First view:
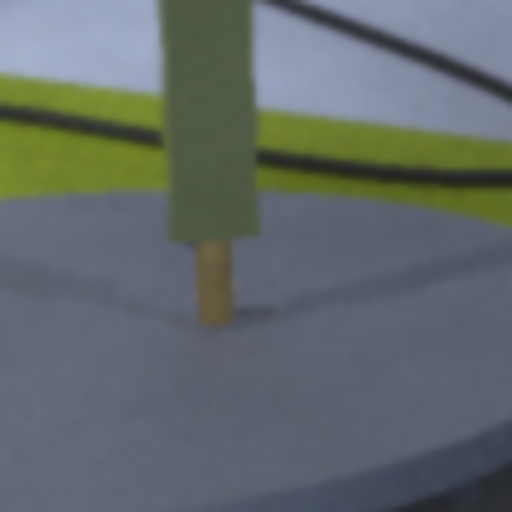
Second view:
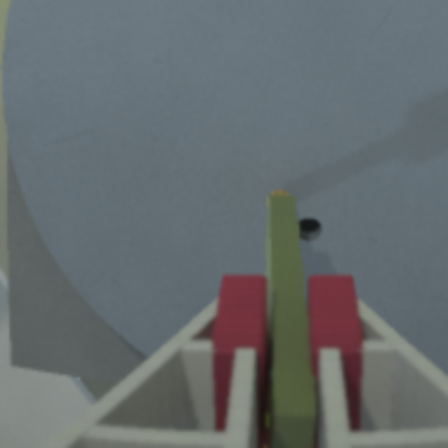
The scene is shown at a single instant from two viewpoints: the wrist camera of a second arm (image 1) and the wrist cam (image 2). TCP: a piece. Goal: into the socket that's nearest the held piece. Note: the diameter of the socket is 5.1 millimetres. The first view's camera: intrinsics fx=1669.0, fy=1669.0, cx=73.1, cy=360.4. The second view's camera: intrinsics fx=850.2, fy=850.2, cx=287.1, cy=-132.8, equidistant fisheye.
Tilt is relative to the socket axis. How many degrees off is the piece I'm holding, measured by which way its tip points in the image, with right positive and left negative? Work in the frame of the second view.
-2°
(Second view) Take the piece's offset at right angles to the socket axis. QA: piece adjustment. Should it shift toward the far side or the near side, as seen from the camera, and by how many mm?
Far side, 6.7 mm
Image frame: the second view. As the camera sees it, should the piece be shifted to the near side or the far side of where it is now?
the far side
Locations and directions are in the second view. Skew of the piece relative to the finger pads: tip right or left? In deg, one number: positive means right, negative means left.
-2
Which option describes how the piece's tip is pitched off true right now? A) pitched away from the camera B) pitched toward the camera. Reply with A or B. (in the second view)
B
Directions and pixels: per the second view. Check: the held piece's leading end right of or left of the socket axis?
left
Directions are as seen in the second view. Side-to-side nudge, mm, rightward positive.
5.5 mm
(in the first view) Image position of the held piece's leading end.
(215, 321)
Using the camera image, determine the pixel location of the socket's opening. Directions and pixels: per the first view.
(254, 311)
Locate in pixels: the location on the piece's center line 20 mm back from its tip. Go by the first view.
(210, 158)
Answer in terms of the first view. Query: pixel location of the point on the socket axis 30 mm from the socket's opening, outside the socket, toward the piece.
(243, 73)
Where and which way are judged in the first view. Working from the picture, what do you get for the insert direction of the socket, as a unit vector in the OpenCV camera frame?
[0.08, 0.95, 0.30]
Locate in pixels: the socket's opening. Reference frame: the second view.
(308, 229)
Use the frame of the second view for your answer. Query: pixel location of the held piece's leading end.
(279, 200)
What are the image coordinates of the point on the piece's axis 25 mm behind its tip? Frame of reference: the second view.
(282, 257)
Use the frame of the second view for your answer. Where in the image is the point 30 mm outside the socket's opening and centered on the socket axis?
(313, 299)
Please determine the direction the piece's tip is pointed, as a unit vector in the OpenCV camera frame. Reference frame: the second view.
[-0.03, 0.00, 1.00]
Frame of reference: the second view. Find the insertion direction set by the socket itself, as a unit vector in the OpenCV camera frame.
[0.00, 0.03, 1.00]
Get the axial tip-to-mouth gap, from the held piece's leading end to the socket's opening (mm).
1.1
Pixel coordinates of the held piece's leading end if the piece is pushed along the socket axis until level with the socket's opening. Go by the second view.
(279, 198)
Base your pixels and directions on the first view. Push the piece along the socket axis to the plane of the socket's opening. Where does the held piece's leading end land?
(216, 329)
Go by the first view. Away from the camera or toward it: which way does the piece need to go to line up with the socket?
away
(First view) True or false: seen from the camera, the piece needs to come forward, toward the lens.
False
